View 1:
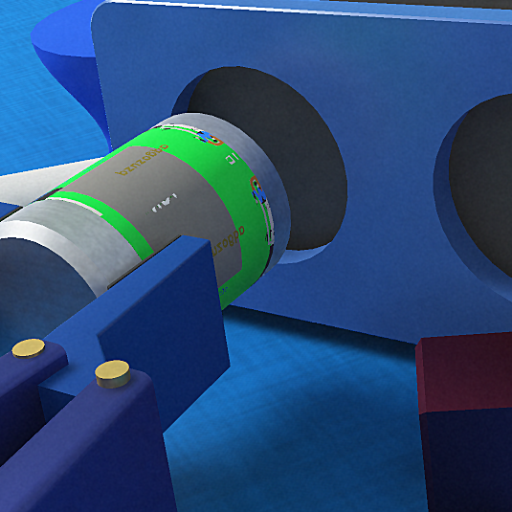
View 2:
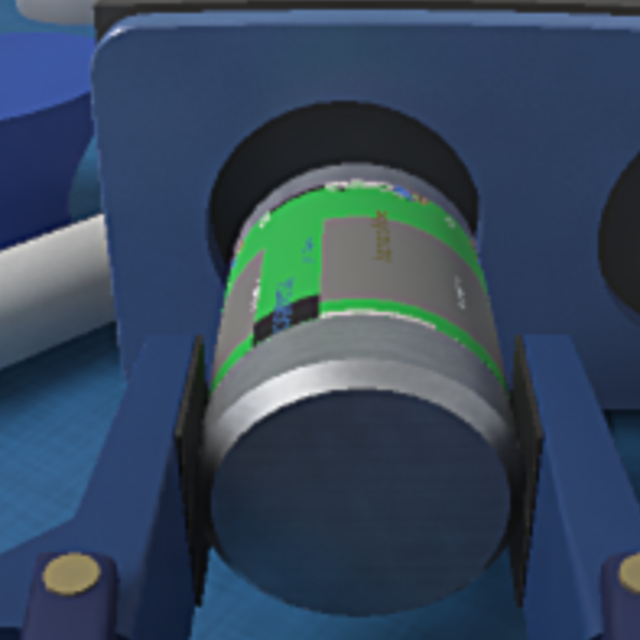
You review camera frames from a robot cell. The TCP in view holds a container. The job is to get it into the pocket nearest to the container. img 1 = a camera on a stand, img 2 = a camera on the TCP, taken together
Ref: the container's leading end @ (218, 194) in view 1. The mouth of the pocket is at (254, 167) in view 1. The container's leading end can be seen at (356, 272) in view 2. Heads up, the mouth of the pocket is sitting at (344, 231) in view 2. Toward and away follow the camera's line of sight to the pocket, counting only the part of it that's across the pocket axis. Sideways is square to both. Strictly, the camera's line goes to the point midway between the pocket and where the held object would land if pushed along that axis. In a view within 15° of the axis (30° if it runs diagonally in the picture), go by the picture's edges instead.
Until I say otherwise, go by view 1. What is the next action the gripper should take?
It's lined up and straight, so guide it straight in.
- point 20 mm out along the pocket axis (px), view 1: (195, 208)
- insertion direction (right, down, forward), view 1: [0.59, -0.40, 0.70]
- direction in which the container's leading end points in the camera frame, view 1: [0.58, -0.40, 0.71]
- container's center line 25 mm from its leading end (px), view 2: (357, 369)
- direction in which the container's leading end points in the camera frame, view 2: [-0.01, -0.52, 0.85]
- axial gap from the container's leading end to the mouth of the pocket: 14.9 mm
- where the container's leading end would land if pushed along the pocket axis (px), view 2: (356, 225)
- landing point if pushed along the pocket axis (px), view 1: (261, 163)
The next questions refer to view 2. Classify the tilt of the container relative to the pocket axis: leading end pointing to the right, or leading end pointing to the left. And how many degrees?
1 deg left
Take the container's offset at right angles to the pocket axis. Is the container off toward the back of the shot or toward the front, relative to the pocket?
Toward the front
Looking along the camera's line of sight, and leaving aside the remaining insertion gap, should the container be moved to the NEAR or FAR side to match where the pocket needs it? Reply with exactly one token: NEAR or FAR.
FAR
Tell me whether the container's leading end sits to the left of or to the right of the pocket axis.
right
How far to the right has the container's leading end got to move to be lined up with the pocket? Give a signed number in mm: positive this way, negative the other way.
-1.8
